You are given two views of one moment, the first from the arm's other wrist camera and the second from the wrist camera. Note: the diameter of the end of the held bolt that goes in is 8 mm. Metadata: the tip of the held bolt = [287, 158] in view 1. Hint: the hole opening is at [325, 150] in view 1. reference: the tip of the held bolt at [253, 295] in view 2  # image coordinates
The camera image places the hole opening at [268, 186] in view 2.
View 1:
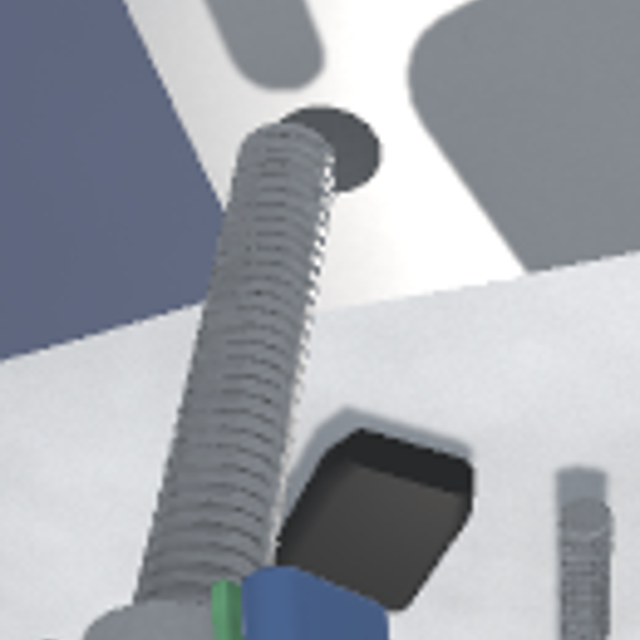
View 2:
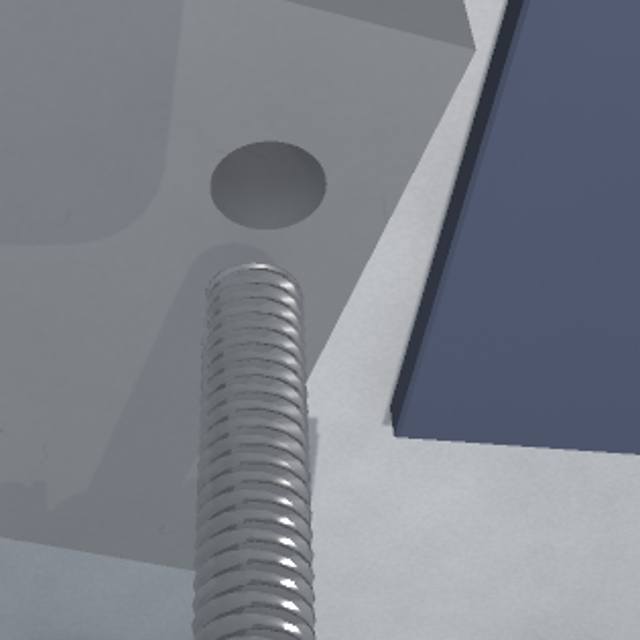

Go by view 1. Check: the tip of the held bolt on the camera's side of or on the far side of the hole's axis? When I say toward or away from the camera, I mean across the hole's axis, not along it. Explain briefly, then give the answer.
View 1: tip at [287, 158], hole at [325, 150]
View 2: tip at [253, 295], hole at [268, 186]
Let g be the gap along the axis, d the offset away from view 1's camera, and s the offset to the right in view 1
s ≈ -2.8 mm
In view 1 it looks 1.2 mm out along the axis: 0.64 g + 0.77 d + 0.01 s = 1.2
In view 2 it looks 8.5 mm out along the axis: 0.66 g - 0.47 d - 0.59 s = 8.5
Solving: g = 7.2 mm, d = -4.4 mm
Final answer: Camera's side

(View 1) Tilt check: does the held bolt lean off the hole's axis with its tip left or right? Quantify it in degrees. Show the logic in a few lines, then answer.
Tip at [287, 158]
30 mm back along its center line: [233, 441]
If it were straight, that would be at [213, 439]
The difference has a component of 19.2 px right
At about 15.35 px/mm, that's 19.2 / 15.35 = 1.3 mm
Its tail end leans asin(1.3 / 30) = 2° that way, so its tip points left
Final answer: Left, 2 degrees

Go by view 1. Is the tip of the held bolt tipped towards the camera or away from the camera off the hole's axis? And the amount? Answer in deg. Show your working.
If it were straight, the held bolt would be seen about 40° from end-on
It's seen about 40° from end-on
Its tail end leans 40 - 40 = 0°
Final answer: 0 degrees
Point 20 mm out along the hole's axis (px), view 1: [287, 316]
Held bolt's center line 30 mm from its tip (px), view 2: [253, 622]
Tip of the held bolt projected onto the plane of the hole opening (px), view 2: [251, 233]
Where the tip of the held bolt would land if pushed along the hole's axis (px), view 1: [301, 103]
